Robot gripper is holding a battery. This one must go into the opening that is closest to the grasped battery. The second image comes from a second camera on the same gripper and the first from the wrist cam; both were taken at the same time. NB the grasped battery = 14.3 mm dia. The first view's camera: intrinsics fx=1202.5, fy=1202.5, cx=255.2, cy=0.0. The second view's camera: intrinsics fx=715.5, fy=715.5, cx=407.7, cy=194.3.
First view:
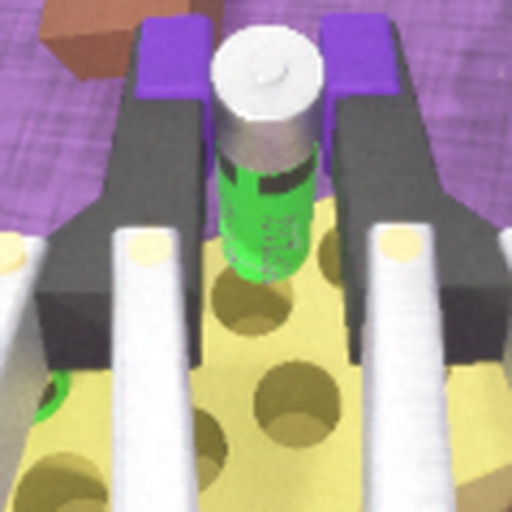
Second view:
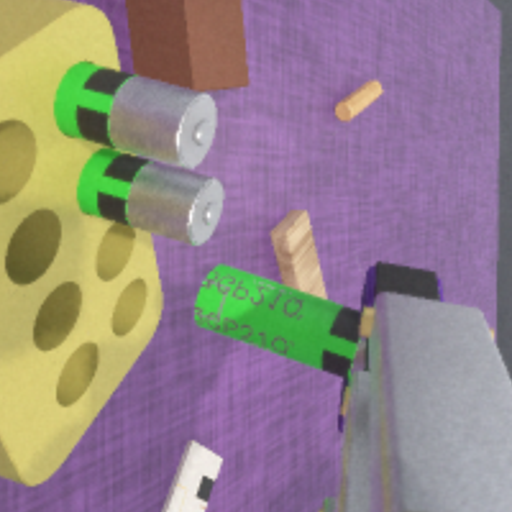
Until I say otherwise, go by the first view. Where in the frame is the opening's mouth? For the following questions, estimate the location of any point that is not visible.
(252, 296)
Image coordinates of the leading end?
(266, 241)
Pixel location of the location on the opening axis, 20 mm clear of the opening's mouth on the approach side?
(249, 244)
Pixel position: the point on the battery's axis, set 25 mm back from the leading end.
(266, 166)
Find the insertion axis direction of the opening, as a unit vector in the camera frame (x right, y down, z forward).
[0.02, 0.62, 0.78]
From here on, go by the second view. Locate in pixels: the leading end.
(210, 294)
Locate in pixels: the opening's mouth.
(116, 249)
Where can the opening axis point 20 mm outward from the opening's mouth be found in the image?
(196, 274)
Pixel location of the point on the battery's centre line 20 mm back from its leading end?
(293, 323)
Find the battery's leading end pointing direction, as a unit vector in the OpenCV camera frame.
[-0.94, -0.29, 0.17]
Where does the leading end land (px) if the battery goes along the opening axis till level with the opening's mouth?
(110, 263)
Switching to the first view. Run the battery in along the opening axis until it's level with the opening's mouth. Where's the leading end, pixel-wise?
(268, 307)
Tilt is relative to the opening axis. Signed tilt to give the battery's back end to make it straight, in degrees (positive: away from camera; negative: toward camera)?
+2.2°
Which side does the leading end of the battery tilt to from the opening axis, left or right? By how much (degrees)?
1.0° left
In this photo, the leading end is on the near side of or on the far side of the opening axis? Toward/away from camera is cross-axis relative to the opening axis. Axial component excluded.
Near side
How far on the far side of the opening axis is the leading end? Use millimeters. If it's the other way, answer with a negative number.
-2
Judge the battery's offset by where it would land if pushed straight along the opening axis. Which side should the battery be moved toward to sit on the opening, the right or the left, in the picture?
left
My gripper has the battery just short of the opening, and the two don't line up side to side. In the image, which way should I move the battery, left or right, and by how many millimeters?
Left, 3 mm
